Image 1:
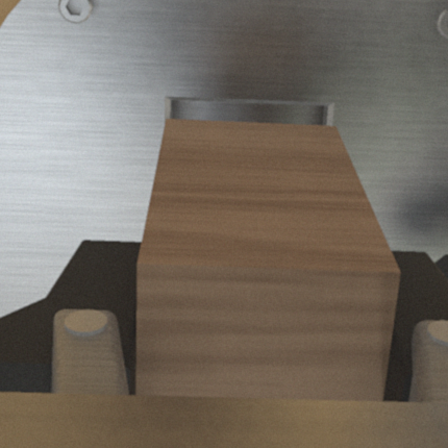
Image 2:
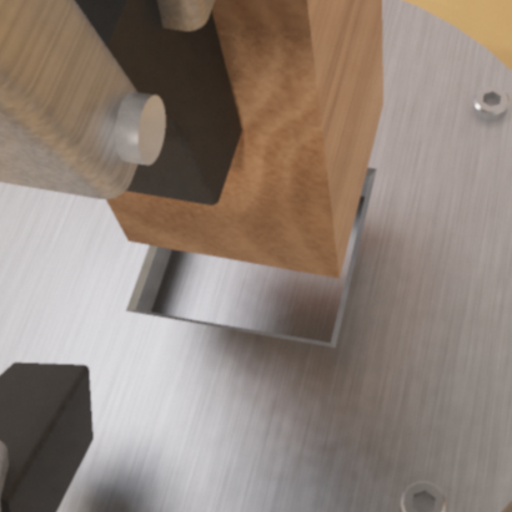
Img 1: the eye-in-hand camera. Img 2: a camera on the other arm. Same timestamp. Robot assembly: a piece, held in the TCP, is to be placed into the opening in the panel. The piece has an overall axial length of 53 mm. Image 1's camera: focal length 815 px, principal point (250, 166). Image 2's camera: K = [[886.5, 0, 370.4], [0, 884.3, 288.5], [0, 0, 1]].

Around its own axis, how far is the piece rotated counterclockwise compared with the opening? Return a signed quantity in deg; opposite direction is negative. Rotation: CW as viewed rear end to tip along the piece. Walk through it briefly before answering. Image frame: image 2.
Across its tip, its midline runs from (161, 153) to (362, 186)
Matched to the opening, that would run from (161, 154) to (362, 185)
So it's rolled about 1° clockwise
Final answer: -1

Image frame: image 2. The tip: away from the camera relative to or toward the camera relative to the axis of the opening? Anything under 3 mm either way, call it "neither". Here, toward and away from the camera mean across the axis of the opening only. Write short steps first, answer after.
Image 2: tip at (260, 169), opening at (256, 237)
Image 1: tip at (246, 200), opening at (246, 178)
Let g be the gap along the axis, d the offset away from image 2's camera, and s the offset to the right in image 2
s ≈ 3.0 mm
In image 2 it looks 9.0 mm out along the axis: 0.53 g + 0.85 d - 0.02 s = 9.0
In image 1 it looks -0.1 mm across the axis (right is positive): -0.93 d - 0.36 s = -0.1
Solving: g = 18.8 mm, d = -1.1 mm
Final answer: neither

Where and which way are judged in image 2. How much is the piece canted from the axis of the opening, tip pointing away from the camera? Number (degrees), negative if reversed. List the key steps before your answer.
If it were straight, the piece would be seen about 36° from end-on
It's seen about 35° from end-on
Its rear end leans 36 - 35 = 1° toward the camera, so its tip points away from the camera
Final answer: 1

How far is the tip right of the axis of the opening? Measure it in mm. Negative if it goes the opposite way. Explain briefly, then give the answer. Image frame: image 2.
Tip at (260, 169), opening at (256, 237)
Gap along the axis ≈ 19.0 mm
Pushed straight in, it lands at (276, 238)
Its miss has a component of 19.1 px right
Scale that way ≈ 6.29 px/mm
Offset = 19.1 / 6.29 = 3.0 mm
Final answer: 3.0
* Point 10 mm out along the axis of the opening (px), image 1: (246, 197)
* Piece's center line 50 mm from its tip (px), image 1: (260, 363)
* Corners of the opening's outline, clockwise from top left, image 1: (169, 101), (328, 107), (316, 249), (168, 245)
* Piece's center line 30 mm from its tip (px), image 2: (224, 16)
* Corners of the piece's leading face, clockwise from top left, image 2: (191, 74), (383, 103), (339, 278), (128, 241)
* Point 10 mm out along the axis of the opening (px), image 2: (247, 203)
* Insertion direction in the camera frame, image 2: [0.02, 0.46, 0.89]
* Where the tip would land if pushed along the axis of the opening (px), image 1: (245, 163)
